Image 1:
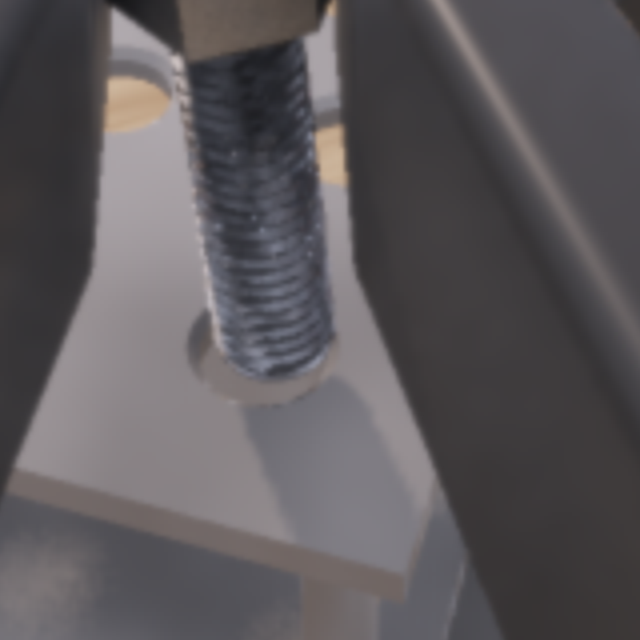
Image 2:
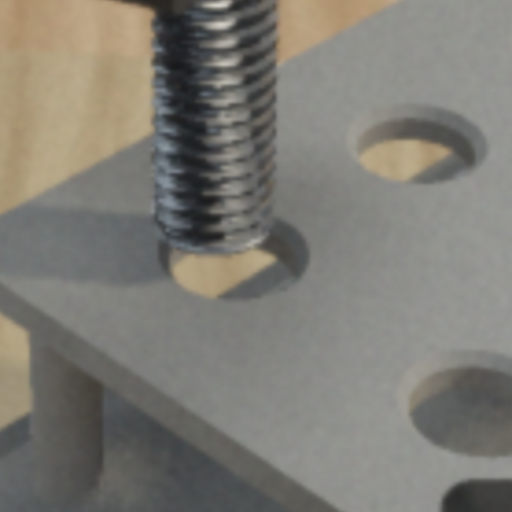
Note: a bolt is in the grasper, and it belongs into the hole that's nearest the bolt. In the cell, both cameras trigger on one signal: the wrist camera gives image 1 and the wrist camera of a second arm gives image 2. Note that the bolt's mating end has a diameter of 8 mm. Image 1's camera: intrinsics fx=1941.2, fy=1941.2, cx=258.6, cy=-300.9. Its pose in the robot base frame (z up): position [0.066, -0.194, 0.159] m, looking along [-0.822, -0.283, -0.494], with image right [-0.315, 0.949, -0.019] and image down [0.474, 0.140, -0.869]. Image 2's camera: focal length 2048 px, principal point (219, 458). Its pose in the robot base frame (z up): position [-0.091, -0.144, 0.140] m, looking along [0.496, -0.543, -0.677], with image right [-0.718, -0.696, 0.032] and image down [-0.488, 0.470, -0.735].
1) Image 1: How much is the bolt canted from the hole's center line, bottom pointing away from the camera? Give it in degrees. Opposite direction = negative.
+3

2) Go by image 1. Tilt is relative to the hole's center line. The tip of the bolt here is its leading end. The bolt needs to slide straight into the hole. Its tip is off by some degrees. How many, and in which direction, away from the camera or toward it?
3 degrees, away from the camera.

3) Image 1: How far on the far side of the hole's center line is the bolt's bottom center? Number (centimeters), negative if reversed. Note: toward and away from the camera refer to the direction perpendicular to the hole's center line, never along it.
-0.12

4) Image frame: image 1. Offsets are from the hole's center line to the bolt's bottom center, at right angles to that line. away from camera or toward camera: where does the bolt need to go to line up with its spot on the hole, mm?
away from camera, 1.2 mm

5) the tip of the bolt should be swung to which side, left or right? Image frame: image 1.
left

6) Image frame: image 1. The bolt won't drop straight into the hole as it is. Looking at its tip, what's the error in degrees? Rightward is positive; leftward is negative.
+4°
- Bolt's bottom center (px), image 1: (276, 334)
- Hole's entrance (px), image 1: (262, 345)
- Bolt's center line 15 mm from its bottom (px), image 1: (254, 170)
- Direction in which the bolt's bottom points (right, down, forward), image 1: [0.09, 0.84, 0.54]
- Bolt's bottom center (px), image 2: (212, 227)
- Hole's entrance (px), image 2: (233, 252)
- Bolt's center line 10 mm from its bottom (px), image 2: (214, 87)
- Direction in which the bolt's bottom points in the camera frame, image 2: [-0.01, 0.79, 0.61]
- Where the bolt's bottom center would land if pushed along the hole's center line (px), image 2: (211, 255)
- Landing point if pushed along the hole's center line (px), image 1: (276, 359)
